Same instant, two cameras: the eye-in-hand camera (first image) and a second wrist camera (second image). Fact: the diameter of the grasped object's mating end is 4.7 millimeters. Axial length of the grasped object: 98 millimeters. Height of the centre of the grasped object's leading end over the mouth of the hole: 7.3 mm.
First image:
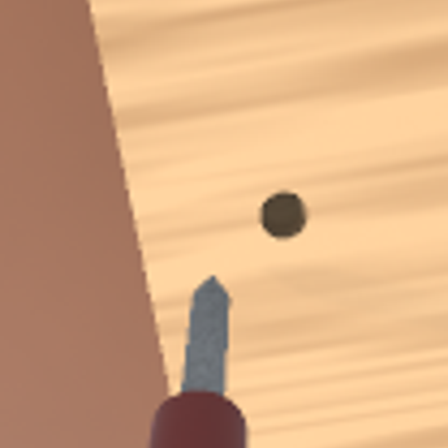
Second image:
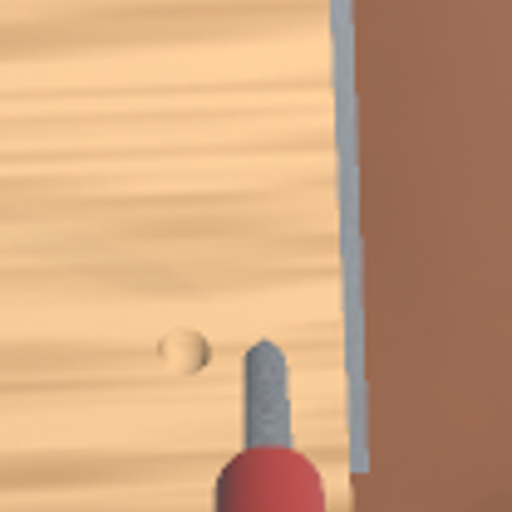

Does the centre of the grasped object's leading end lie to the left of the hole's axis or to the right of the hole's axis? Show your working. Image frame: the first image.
Tip at [212, 278], hole at [284, 215]
Gap along the axis ≈ 7.3 mm
Pushed straight in, it lands at [212, 259]
Its miss has a component of 76.3 px to the left
Scale that way ≈ 7.46 px/mm
Offset = 76.3 / 7.46 = 10.2 mm
So: left
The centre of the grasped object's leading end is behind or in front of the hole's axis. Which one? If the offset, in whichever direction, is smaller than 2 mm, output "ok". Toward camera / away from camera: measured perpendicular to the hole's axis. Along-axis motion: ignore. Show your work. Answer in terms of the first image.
The first image: tip at [212, 278], hole at [284, 215]
The second image: tip at [264, 340], hole at [184, 351]
Let g be the gap along the axis, d the offset away from the first image's camera, and s the offset to the right in the first image
s ≈ -10.2 mm
In the first image it looks 5.6 mm out along the axis: 0.29 g + 0.95 d + 0.11 s = 5.6
In the second image it looks -3.4 mm out along the axis: 0.43 g - 0.87 d + 0.23 s = -3.4
Solving: g = 7.3 mm, d = 4.8 mm
So: behind
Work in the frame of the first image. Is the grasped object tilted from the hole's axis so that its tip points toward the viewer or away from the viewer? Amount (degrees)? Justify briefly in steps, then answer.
If it were straight, the grasped object would be seen about 20° from end-on
It's seen about 23° from end-on
Its tail end leans 23 - 20 = 3° away from the viewer, so its tip points toward the viewer
So: 3° toward
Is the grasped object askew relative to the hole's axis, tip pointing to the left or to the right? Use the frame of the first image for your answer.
right
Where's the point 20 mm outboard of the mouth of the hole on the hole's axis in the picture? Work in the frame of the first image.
[294, 265]
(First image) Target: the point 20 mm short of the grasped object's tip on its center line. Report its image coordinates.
[206, 348]
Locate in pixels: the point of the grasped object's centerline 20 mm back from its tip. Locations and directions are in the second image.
[266, 410]
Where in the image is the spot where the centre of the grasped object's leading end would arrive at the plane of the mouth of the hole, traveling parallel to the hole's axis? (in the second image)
[266, 315]
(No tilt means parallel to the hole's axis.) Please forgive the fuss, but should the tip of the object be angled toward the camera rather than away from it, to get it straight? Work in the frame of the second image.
Yes
